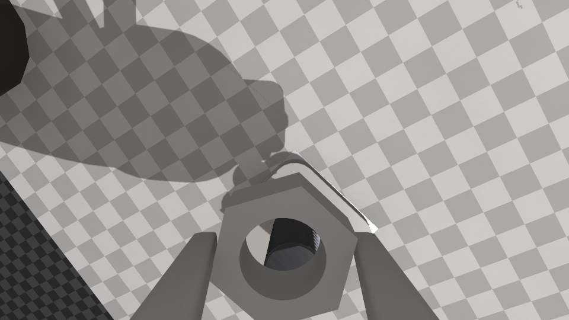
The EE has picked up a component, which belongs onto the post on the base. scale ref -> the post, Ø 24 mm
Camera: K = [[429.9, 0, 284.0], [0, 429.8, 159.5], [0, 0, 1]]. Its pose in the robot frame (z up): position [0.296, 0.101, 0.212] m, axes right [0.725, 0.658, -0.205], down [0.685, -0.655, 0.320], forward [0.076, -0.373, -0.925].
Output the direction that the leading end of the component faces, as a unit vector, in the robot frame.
[-0.04, -0.26, -0.97]
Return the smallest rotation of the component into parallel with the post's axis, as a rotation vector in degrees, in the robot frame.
[2, -2, 1]
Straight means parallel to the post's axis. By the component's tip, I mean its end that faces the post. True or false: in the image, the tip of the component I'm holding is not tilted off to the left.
False
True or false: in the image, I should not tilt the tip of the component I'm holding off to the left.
True
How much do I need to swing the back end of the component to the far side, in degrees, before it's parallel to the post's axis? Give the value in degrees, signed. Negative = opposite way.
0
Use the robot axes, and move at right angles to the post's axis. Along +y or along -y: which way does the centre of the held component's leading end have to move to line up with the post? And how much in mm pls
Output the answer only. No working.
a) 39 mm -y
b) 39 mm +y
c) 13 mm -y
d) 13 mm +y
c
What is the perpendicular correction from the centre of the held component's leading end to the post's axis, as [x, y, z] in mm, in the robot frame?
[16.9, -13.5, 3.2]
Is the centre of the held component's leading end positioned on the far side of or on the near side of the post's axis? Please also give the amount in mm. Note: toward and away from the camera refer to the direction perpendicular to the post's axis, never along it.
21 mm to the near side
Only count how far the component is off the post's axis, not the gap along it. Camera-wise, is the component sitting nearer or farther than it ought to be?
nearer
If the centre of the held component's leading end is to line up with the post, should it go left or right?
Right
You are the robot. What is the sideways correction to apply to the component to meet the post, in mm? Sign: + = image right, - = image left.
+5 mm
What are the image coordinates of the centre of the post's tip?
(292, 272)
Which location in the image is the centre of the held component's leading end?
(283, 235)
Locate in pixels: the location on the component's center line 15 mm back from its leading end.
(283, 252)
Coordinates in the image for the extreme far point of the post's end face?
(290, 298)
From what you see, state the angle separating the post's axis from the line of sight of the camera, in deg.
24
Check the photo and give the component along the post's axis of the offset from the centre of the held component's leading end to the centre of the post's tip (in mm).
20
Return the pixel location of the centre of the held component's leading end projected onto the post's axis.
(291, 296)
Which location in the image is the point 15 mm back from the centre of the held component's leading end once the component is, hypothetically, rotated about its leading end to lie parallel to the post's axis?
(280, 252)
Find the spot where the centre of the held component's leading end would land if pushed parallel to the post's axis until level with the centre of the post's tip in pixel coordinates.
(285, 217)
